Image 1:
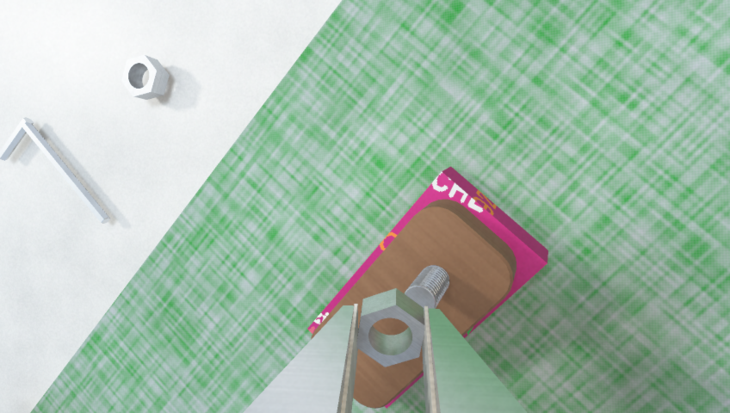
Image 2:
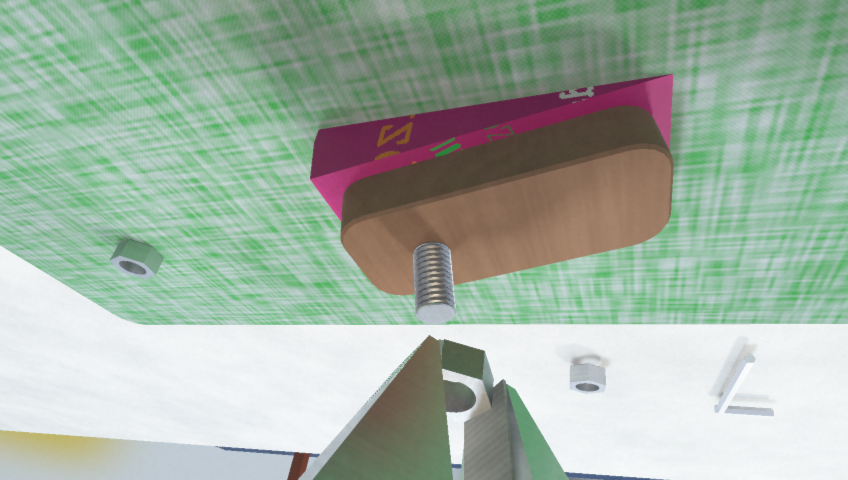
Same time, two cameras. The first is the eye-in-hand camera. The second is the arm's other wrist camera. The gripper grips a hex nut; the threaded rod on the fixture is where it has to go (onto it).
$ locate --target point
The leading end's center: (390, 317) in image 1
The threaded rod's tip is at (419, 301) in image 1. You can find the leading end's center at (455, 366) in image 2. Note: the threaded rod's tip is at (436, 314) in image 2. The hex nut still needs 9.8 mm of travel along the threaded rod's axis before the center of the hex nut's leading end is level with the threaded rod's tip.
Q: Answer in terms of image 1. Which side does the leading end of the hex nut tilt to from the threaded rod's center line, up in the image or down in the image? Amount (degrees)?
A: 7° up
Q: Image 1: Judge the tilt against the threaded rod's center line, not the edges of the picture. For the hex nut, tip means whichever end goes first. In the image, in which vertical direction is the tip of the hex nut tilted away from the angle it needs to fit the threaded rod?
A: Up
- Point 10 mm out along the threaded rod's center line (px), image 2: (439, 363)
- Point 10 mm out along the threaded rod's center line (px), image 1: (405, 320)
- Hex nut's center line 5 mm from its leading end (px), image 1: (390, 331)
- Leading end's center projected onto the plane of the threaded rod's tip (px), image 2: (450, 318)
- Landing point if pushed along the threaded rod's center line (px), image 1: (404, 299)
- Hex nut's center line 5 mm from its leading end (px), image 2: (451, 388)
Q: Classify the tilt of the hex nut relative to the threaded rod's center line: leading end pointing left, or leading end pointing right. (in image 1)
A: Left
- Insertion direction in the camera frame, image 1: [0.39, -0.21, 0.90]
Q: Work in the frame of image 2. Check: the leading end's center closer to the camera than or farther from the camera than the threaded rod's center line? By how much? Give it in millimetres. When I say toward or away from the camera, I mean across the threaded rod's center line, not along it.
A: 2.0 mm farther
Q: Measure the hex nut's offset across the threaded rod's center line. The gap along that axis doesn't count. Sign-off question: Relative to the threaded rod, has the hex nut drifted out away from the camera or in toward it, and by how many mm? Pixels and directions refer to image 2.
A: Out away from the camera, 2.0 mm
